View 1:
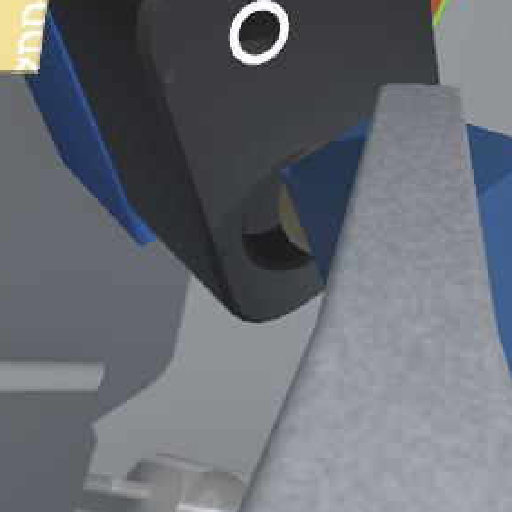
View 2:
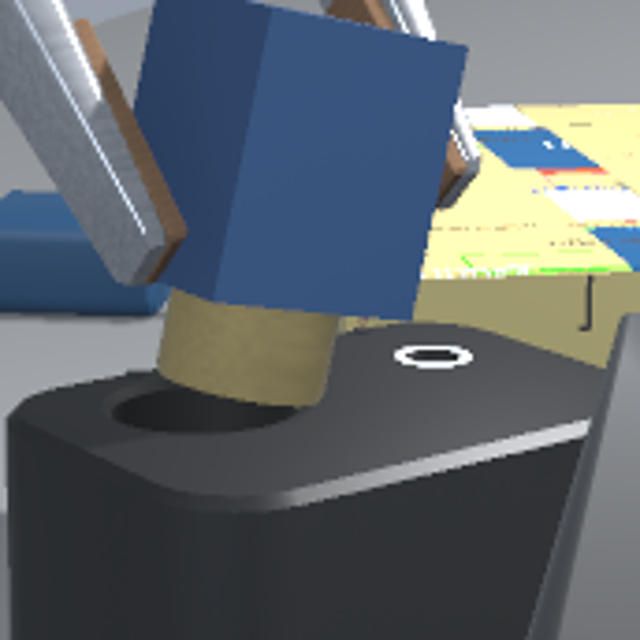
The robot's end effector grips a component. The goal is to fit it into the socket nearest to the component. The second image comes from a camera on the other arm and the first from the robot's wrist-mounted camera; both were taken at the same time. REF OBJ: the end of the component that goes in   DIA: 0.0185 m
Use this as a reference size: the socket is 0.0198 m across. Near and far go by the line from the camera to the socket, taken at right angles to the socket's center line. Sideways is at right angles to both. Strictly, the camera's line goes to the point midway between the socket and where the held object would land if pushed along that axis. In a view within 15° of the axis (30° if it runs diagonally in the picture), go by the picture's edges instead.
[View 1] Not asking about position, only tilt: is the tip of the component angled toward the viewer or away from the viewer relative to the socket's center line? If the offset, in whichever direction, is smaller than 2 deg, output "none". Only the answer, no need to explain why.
Away
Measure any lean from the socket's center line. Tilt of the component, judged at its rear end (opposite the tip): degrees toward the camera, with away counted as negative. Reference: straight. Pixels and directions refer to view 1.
11°
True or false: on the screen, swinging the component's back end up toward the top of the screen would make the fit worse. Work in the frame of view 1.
True
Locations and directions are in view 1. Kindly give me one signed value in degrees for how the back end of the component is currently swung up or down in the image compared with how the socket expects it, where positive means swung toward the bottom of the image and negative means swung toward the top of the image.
-7°
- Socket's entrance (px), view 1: (303,210)
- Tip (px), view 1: (329,195)
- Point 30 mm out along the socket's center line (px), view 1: (427,312)
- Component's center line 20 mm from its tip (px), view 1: (407,232)
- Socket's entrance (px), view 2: (202,403)
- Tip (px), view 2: (238,385)
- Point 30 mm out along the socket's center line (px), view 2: (200,133)
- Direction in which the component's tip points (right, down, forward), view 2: [-0.20, 0.98, 0.07]
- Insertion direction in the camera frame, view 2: [-0.02, 0.98, 0.21]
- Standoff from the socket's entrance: 2.5 mm
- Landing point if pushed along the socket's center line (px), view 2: (238,408)
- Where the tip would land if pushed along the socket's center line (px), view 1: (319,188)
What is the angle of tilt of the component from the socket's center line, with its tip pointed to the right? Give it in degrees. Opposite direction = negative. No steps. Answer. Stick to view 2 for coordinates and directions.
-12
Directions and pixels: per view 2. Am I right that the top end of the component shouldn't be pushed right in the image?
Yes
